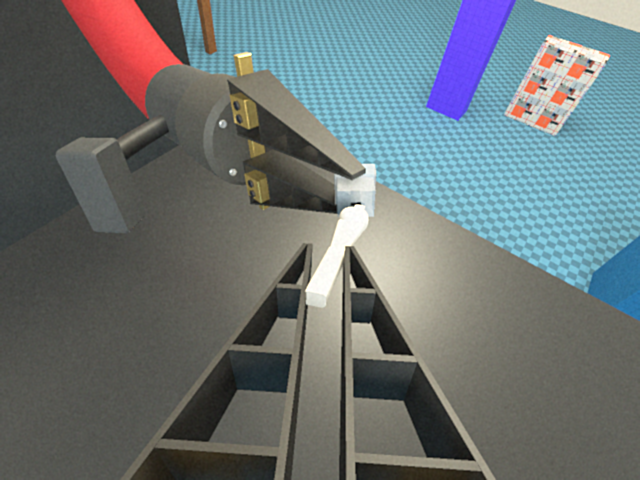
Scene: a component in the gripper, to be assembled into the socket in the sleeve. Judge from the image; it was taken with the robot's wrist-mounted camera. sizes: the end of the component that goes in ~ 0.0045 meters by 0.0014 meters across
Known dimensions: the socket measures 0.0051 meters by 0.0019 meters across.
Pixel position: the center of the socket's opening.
[355, 204]
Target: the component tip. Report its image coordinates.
[360, 206]
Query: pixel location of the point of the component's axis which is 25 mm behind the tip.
[351, 224]
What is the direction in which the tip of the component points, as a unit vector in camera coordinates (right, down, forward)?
[0.25, -0.40, 0.88]
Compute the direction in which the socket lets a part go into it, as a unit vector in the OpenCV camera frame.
[0.04, -0.63, 0.78]
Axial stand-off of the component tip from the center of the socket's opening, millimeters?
3 mm
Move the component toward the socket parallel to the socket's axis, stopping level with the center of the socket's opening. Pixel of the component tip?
[359, 203]
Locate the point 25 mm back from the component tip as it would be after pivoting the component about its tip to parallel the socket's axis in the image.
[362, 237]
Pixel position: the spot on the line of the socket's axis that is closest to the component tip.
[356, 207]
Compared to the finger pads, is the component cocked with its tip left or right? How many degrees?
12 degrees right
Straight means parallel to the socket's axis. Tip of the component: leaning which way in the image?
Right
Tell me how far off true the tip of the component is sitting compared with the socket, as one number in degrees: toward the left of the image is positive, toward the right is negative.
-11°
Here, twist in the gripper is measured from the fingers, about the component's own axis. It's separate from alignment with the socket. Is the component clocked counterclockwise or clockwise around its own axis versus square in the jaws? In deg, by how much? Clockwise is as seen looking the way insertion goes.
Can't tell exactly from this view: somewhere between 19 degrees clockwise and 13 degrees counterclockwise. I'd look again from closer, or from another side.
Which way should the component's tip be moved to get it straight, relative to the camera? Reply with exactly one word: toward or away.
toward
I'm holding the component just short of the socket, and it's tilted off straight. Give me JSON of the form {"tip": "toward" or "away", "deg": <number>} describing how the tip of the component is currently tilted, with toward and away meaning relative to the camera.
{"tip": "away", "deg": 16}
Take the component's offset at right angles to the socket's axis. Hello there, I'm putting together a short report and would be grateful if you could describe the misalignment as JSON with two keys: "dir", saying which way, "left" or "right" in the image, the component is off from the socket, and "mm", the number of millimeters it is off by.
{"dir": "right", "mm": 2}
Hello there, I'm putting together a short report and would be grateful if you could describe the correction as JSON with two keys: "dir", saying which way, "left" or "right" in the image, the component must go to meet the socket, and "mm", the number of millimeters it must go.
{"dir": "left", "mm": 2}
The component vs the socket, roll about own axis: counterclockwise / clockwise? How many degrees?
Can't tell exactly from this view: somewhere between 30 degrees clockwise and 1 degree counterclockwise. I'd look again from closer, or from another side.
